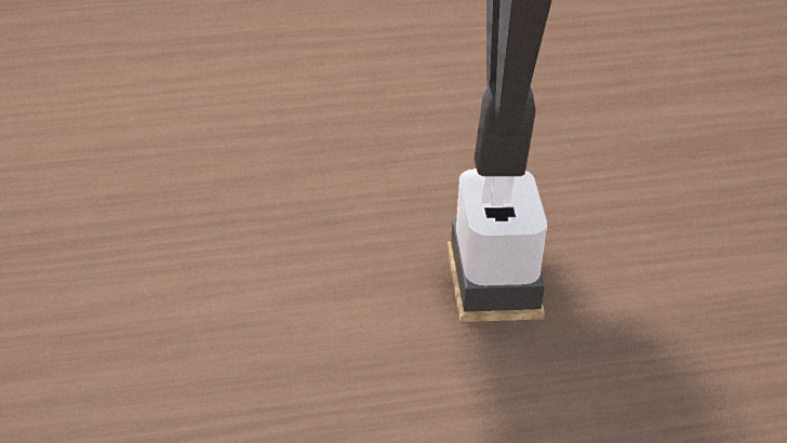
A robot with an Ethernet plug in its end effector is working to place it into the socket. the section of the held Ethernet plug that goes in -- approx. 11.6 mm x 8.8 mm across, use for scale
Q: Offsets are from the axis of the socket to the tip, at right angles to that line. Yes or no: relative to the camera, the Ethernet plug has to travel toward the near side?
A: No
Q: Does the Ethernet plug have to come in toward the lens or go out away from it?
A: out
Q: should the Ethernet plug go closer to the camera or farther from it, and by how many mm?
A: farther from the camera, 4 mm
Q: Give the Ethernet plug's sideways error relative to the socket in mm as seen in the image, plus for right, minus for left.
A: -3 mm
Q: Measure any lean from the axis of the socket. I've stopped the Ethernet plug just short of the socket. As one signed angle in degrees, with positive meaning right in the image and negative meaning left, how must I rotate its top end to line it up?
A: -3°
